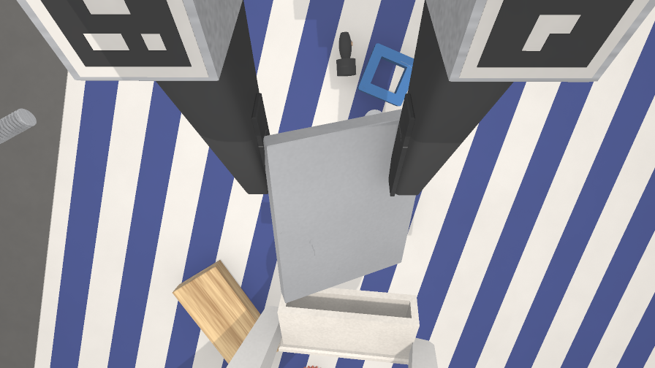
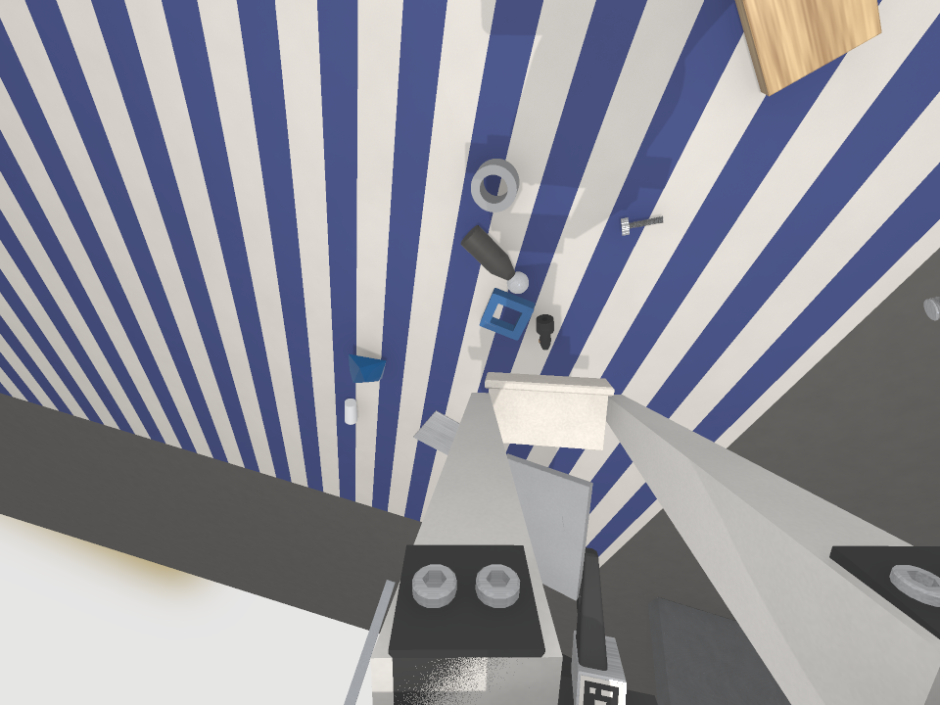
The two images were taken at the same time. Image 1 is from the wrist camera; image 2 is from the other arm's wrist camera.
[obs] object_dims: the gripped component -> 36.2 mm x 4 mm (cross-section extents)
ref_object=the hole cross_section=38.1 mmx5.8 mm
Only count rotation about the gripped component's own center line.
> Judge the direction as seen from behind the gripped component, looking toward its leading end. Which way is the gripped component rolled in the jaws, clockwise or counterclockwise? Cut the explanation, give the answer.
Counterclockwise
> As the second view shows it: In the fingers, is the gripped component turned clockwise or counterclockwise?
Clockwise
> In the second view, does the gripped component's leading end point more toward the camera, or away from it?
Toward
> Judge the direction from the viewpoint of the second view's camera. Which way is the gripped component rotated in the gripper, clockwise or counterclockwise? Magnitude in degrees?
Clockwise, 24°
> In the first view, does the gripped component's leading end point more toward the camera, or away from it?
Away
